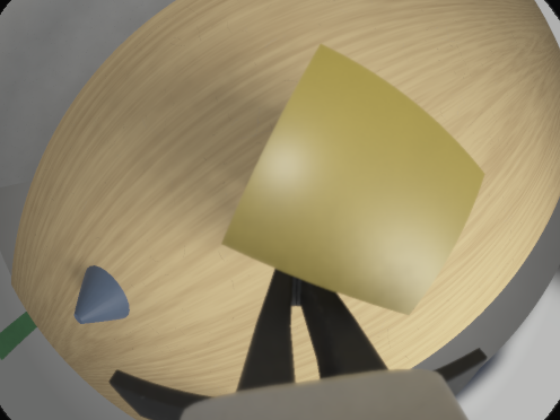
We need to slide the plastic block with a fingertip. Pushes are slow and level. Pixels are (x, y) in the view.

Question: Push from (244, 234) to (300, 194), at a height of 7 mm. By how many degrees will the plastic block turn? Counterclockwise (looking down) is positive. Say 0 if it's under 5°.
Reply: 0
